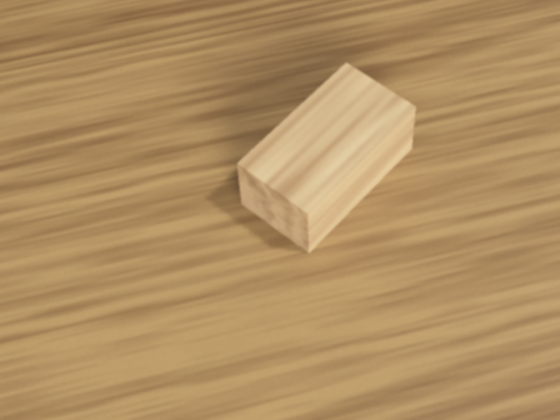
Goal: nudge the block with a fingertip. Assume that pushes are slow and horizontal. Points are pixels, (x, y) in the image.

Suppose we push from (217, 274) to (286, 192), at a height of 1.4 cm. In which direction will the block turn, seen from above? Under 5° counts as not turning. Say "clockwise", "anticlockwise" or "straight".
straight
